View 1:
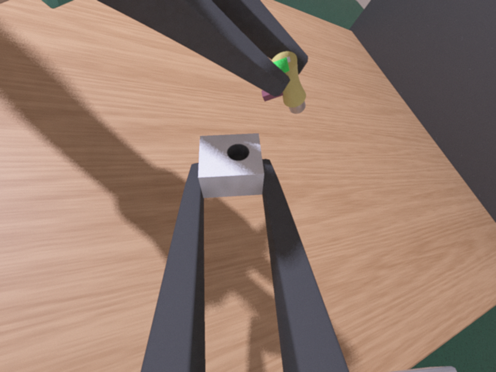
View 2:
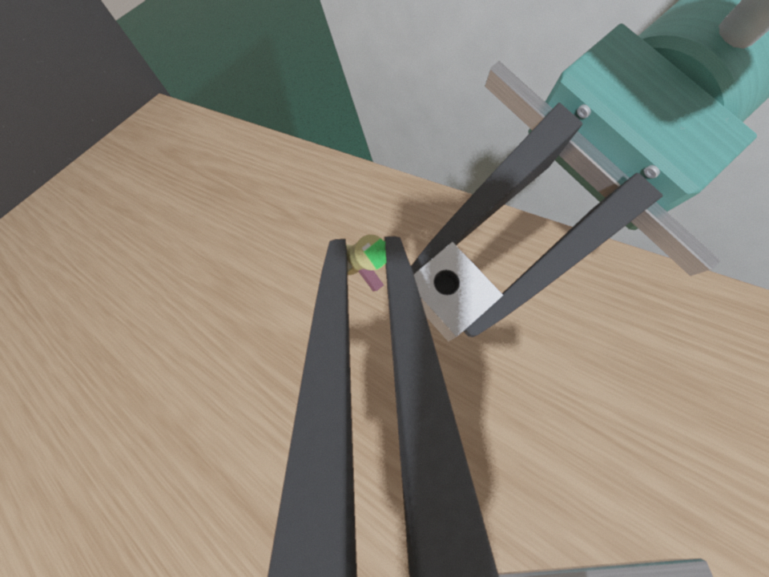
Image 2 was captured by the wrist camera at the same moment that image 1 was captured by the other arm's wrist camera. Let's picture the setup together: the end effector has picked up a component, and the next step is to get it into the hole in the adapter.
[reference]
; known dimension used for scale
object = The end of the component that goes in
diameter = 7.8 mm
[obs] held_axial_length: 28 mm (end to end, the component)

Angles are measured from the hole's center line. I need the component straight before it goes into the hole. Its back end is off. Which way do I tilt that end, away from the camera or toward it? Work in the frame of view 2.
Away from the camera.
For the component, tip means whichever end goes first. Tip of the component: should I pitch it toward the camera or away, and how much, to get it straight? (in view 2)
Toward, 6°
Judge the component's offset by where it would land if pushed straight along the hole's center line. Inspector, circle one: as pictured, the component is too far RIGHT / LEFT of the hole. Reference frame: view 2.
Left
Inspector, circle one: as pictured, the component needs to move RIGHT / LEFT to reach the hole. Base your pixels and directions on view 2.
Right
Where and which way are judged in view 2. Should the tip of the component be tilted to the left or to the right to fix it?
The tip should be tilted to the right.
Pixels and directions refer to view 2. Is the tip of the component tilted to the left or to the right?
The tip is tilted to the left.
